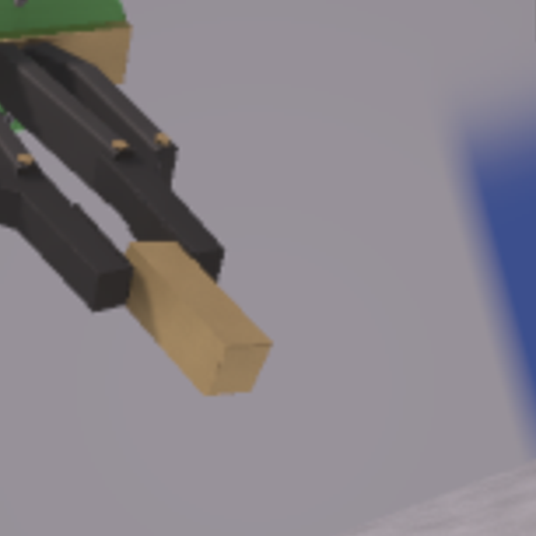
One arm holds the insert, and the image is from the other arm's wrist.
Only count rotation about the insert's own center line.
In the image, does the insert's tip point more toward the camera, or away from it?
toward
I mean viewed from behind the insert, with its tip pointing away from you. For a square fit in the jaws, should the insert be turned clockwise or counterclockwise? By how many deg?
11.6° clockwise
